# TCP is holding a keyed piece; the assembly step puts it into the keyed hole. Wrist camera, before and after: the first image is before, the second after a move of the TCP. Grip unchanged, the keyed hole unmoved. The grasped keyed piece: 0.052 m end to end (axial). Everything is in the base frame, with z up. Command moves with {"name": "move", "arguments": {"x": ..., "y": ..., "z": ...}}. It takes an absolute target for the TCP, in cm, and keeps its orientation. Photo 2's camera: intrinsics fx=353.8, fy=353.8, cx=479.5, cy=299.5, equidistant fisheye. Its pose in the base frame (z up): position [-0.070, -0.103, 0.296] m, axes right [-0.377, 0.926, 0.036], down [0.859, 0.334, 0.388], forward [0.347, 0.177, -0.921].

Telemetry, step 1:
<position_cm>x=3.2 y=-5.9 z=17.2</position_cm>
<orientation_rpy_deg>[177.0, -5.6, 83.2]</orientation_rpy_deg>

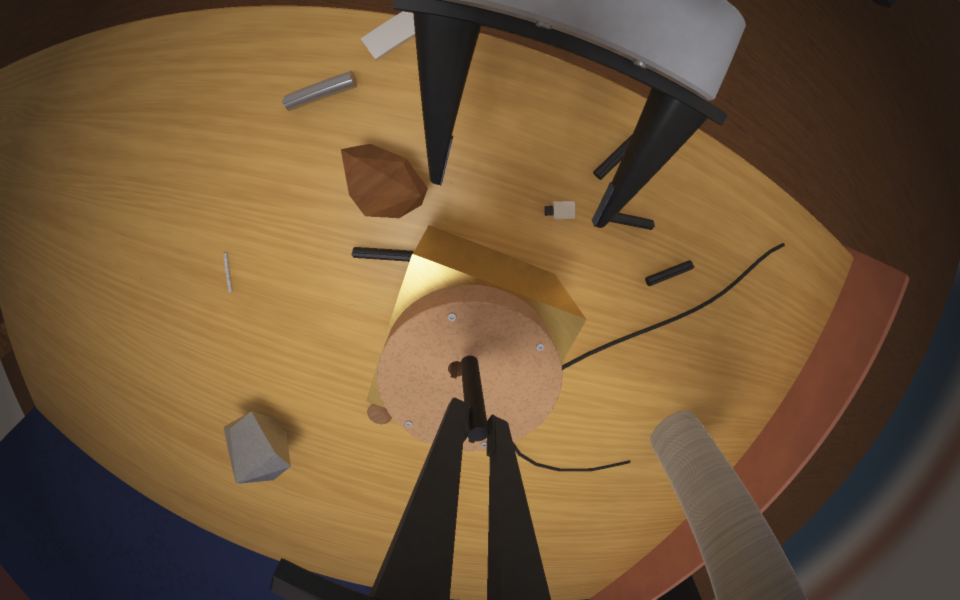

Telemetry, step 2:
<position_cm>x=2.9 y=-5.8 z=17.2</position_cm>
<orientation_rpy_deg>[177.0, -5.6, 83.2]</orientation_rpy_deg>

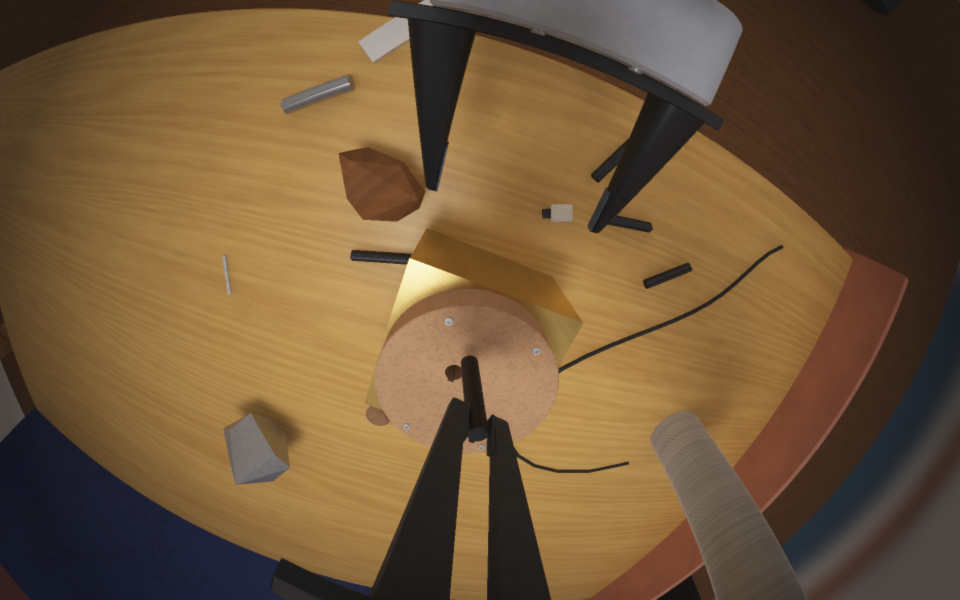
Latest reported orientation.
[177.0, -5.6, 83.2]

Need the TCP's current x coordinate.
2.9 cm

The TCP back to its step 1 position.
{"name": "move", "arguments": {"x": 3.2, "y": -5.9, "z": 17.2}}
